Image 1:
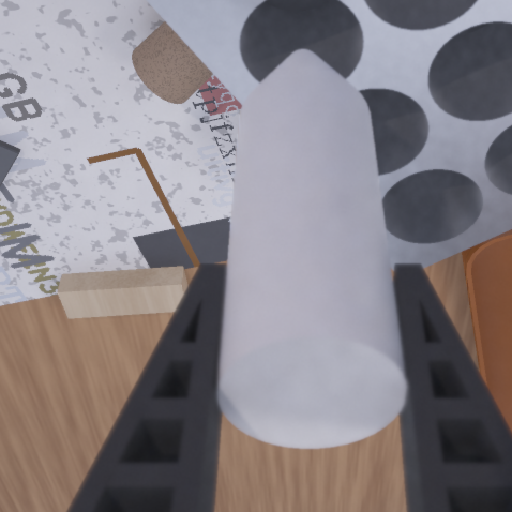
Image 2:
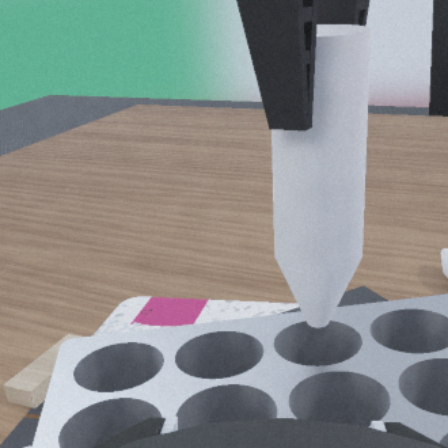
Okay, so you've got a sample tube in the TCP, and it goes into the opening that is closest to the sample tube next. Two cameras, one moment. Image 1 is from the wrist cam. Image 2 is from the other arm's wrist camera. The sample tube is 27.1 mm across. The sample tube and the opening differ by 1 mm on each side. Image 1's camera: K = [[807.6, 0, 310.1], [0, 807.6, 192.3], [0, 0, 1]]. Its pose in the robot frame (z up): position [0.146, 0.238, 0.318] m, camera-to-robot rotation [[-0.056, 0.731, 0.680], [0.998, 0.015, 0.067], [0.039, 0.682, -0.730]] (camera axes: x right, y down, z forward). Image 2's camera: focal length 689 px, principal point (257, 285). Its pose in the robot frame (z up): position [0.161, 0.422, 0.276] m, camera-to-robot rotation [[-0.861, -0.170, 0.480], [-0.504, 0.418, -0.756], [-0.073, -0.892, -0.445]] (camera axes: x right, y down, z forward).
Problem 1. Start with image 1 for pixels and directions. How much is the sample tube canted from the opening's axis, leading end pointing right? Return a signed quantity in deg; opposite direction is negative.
1

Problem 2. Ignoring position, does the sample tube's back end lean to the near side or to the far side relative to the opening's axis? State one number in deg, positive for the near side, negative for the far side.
2

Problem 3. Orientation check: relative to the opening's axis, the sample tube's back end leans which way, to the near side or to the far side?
Near side

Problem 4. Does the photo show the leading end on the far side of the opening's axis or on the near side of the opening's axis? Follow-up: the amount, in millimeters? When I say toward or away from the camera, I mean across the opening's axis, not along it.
0.4 mm to the near side
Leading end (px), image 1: (303, 62)
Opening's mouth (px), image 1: (301, 45)
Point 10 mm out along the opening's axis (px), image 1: (303, 70)
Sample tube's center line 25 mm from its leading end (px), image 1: (304, 127)
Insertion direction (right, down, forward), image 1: [-0.04, -0.68, 0.73]
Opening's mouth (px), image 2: (317, 341)
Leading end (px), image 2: (317, 322)
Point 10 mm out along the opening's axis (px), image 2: (316, 315)
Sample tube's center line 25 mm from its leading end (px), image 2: (318, 251)
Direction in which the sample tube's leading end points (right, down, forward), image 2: [0.03, 0.89, 0.45]
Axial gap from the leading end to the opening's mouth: 7.4 mm
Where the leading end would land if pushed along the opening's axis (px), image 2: (318, 342)
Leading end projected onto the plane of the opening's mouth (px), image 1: (302, 44)

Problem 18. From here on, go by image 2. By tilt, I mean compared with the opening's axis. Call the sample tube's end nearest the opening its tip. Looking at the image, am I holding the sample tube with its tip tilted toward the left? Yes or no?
Yes

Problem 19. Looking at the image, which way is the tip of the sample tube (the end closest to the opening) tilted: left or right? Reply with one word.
left
